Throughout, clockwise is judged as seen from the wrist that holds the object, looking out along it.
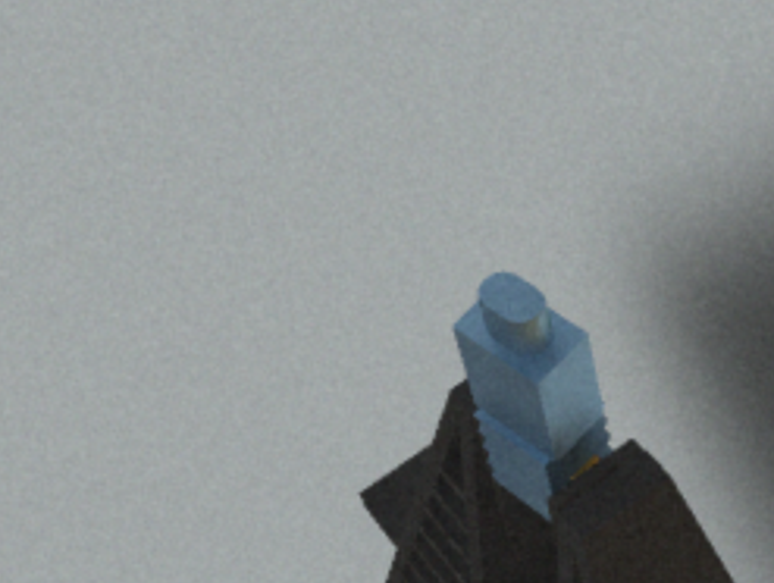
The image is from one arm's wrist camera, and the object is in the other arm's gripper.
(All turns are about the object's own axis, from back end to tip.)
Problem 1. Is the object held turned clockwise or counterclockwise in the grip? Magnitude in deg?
clockwise, 11 degrees
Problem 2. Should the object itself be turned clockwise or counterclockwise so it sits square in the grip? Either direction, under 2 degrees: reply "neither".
counterclockwise
